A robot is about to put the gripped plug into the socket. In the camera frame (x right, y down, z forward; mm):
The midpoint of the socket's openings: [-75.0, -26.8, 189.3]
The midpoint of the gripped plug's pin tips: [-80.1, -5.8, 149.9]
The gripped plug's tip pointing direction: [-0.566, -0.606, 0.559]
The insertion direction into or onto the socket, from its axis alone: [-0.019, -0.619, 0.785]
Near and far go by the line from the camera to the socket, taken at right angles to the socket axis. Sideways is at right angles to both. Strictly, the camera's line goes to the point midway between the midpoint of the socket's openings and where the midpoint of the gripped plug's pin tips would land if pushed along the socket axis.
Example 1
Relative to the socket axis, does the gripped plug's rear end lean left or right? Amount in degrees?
31° right
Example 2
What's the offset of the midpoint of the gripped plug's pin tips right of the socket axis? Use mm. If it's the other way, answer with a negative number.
-9.5
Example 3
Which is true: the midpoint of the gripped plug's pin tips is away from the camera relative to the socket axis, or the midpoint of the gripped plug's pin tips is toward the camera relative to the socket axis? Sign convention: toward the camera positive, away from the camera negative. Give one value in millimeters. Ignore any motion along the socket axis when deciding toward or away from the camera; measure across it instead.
+2.4
